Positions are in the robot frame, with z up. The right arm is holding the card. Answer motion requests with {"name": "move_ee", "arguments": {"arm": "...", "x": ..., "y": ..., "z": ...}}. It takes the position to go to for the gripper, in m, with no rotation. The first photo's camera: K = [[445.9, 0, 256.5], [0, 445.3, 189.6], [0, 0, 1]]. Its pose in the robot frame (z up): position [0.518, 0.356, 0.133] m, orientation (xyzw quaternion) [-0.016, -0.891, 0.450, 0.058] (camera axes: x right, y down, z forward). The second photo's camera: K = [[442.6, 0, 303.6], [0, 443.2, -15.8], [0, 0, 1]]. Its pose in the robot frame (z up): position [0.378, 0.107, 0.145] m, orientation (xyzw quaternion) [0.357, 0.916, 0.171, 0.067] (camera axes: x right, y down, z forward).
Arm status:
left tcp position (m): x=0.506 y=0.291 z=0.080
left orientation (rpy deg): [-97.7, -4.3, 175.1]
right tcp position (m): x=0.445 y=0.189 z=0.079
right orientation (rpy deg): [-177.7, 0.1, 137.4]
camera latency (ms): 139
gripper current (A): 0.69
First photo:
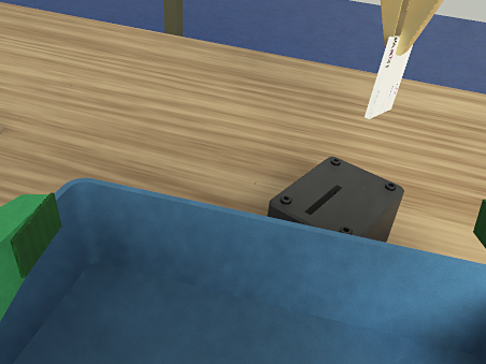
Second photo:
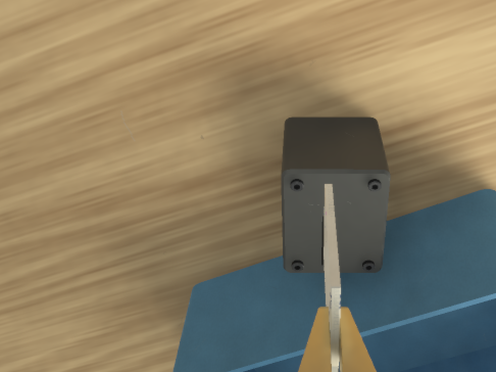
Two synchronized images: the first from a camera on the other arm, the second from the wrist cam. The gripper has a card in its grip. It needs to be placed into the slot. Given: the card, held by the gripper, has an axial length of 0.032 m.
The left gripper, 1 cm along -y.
{"name": "move_ee", "arguments": {"arm": "left", "x": 0.506, "y": 0.281, "z": 0.080}}
